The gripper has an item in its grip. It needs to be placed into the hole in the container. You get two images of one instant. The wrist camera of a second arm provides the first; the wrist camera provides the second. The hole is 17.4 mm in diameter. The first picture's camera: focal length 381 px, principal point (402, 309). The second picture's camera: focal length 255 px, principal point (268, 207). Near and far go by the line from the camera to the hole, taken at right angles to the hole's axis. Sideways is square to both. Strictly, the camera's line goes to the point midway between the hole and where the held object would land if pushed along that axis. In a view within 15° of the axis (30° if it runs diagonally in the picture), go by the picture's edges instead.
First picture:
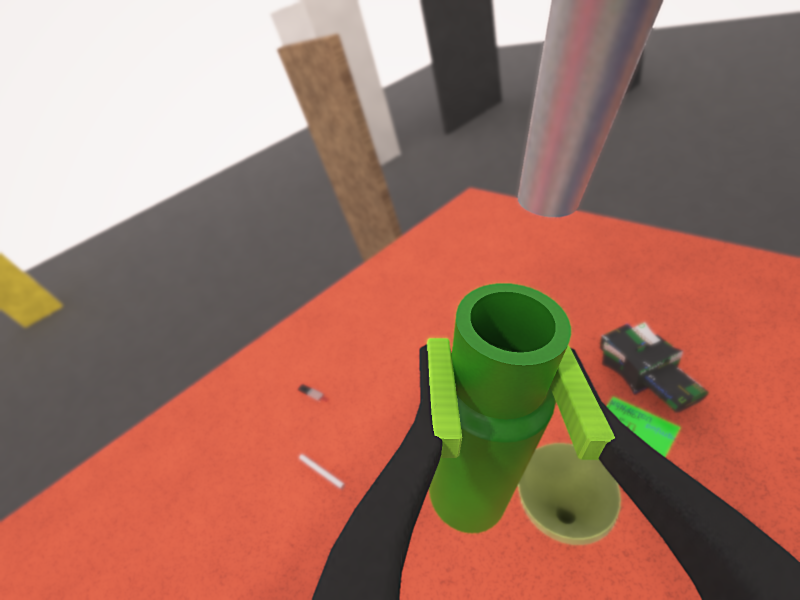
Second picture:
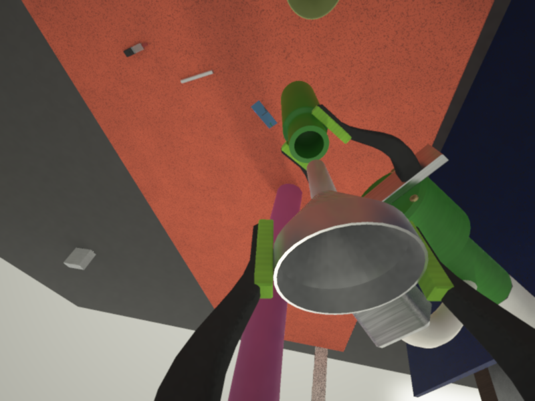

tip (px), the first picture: (547, 200)
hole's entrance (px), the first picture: (512, 319)
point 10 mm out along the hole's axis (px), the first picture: (521, 283)
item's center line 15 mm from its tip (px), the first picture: (577, 97)
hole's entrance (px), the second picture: (309, 145)
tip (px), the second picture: (315, 167)
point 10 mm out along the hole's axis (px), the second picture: (310, 152)
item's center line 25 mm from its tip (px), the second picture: (324, 198)
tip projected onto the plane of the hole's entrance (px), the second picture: (309, 144)
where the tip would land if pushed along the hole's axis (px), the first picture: (515, 320)
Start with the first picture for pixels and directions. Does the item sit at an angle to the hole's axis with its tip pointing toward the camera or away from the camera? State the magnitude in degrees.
2° away
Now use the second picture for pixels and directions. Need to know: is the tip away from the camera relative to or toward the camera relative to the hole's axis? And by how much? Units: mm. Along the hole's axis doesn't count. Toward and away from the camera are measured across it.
0.2 mm toward
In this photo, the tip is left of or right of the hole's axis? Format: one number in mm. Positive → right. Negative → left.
0.6
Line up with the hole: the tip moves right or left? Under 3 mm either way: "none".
none
